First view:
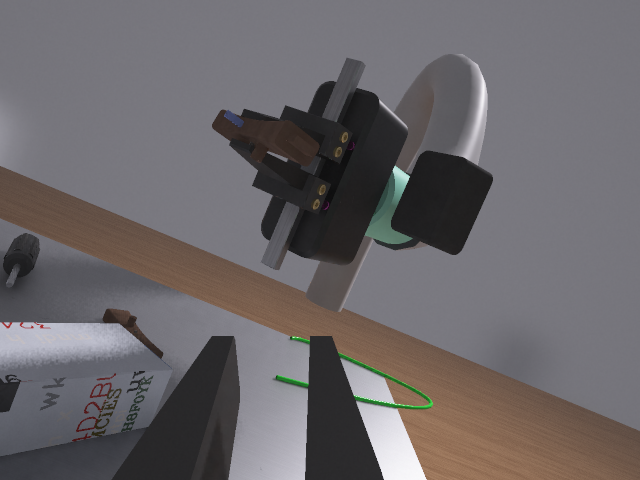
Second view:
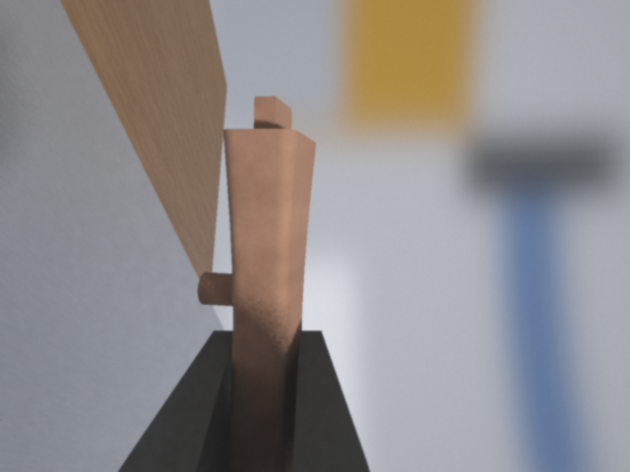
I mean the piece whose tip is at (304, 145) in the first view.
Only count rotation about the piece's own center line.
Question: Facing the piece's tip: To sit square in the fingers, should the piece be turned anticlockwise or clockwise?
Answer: Anticlockwise
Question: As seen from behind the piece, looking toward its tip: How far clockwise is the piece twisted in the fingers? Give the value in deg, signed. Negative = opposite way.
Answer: -10
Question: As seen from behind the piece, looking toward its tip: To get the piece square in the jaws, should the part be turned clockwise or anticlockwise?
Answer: Clockwise
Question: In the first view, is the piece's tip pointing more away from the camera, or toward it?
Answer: Toward
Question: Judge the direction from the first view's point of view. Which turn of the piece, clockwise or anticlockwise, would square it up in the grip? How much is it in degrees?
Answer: Anticlockwise, 10 degrees
